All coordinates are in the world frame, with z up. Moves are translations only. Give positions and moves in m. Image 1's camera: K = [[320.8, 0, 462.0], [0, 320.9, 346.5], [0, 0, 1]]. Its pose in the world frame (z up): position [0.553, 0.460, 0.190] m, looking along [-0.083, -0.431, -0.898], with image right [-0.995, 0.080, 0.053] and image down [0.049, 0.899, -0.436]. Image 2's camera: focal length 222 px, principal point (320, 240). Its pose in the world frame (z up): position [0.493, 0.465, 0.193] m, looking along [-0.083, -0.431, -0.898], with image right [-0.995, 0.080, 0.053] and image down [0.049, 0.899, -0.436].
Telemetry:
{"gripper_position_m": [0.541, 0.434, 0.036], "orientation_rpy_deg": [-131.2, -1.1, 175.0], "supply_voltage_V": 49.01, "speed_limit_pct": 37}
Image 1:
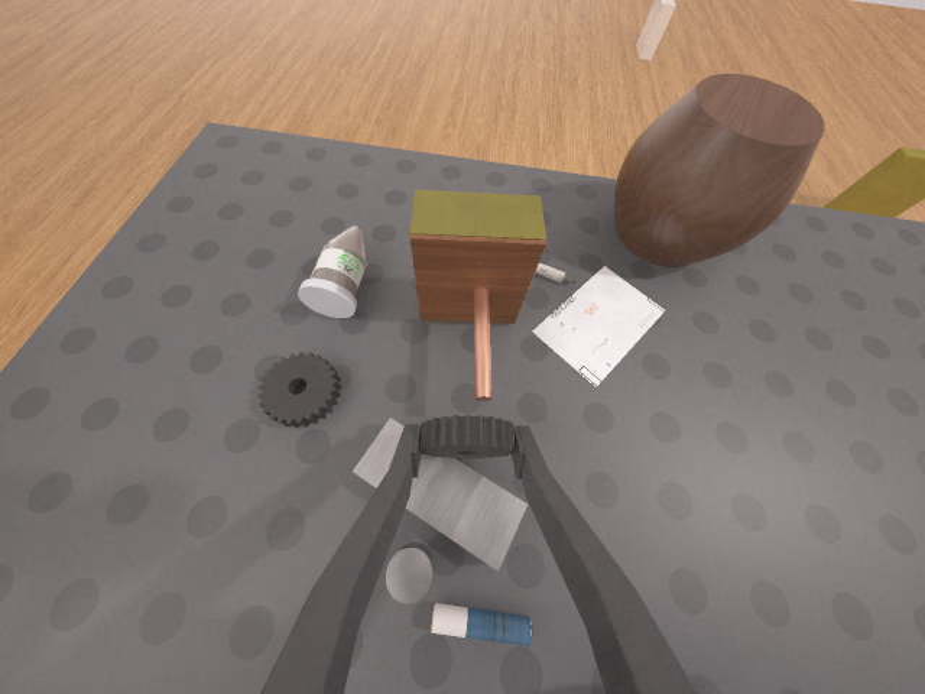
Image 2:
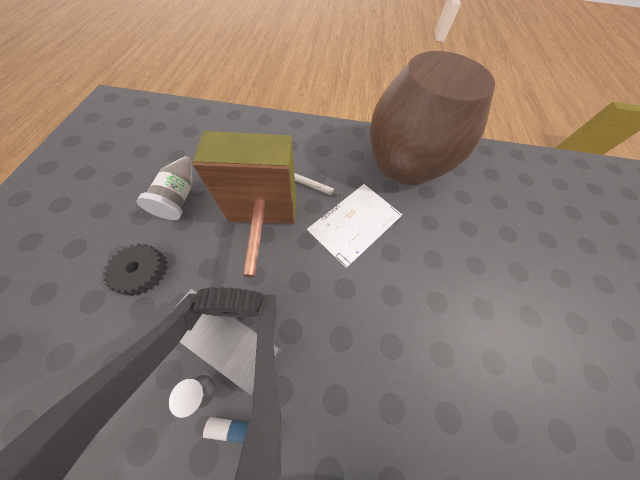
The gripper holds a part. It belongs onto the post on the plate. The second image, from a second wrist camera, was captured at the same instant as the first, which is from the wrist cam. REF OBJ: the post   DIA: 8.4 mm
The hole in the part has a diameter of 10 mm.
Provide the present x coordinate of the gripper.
0.541

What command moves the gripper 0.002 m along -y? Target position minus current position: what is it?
[0.000, -0.002, 0.000]
